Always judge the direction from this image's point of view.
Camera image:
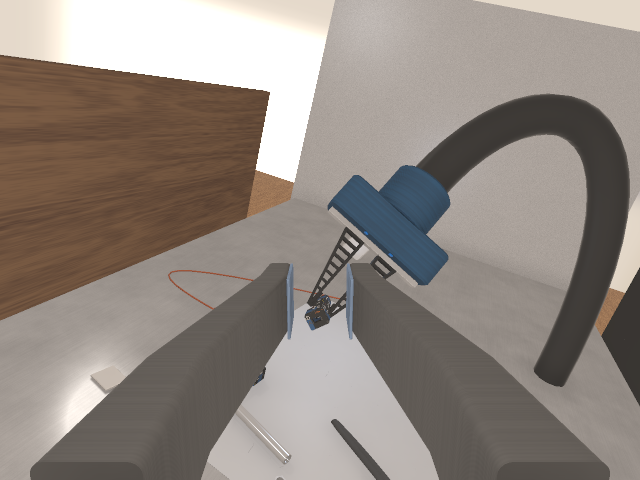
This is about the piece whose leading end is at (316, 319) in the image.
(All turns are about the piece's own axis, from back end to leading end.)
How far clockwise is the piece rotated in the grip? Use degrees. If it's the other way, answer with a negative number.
22
